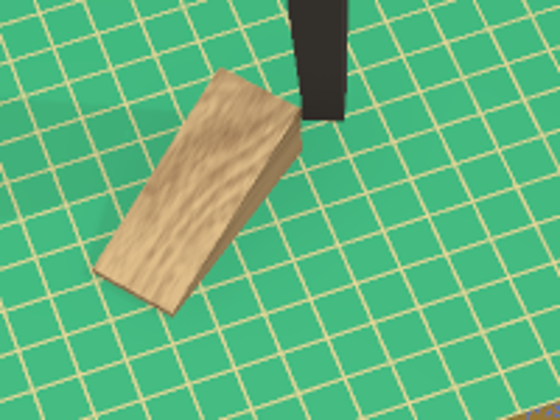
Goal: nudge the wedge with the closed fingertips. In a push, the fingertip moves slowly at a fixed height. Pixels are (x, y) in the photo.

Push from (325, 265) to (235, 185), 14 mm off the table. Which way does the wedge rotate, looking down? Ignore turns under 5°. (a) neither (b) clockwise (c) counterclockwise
a
